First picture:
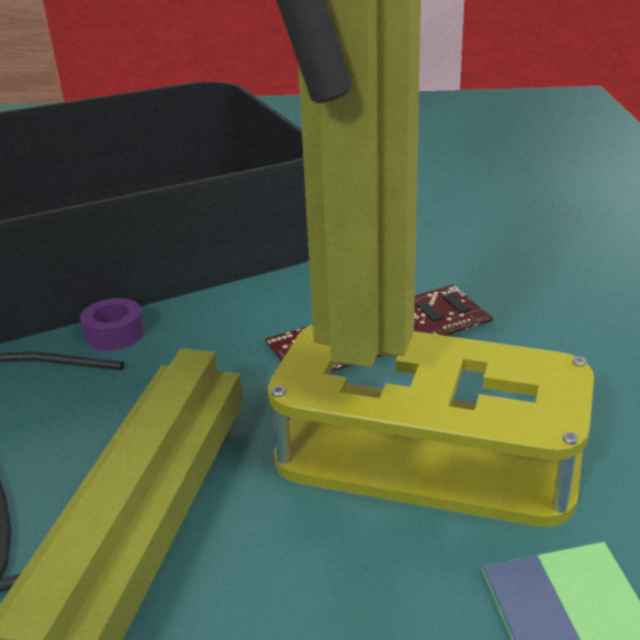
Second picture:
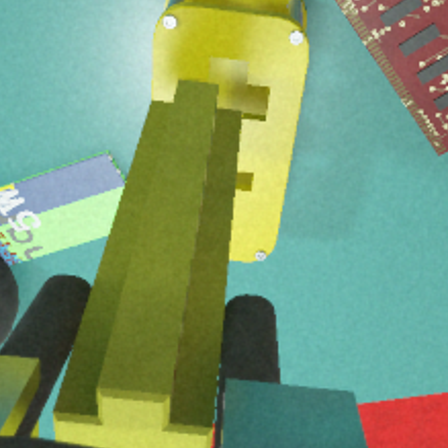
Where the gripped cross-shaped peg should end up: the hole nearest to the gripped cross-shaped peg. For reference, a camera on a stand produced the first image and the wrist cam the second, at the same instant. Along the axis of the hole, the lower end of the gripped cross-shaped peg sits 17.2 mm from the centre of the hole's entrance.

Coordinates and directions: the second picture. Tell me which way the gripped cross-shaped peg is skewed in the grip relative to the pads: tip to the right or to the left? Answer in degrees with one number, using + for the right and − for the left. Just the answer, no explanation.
0
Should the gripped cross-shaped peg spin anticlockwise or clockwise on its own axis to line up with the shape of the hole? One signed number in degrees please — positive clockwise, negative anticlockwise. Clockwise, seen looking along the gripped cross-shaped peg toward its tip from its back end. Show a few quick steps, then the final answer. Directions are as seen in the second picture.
Across its tip, its midline runs from [154, 116] to [237, 126]
Matched to the hole, that would run from [154, 116] to [237, 126]
So it's rolled about 0°
Answer: 0
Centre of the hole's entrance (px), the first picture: [371, 368]
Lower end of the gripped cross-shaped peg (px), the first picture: [364, 340]
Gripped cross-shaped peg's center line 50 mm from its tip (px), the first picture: [361, 196]
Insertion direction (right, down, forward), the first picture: [-0.01, 0.84, 0.55]
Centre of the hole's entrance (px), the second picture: [225, 99]
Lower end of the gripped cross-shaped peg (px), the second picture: [196, 121]
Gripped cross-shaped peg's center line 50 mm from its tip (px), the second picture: [178, 212]
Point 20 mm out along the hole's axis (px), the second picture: [221, 128]
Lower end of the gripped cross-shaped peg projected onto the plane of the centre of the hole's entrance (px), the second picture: [201, 96]
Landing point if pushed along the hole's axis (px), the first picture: [365, 383]
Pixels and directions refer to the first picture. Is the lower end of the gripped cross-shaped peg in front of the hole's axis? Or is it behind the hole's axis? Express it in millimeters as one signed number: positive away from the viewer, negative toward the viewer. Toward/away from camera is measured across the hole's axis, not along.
-8.3
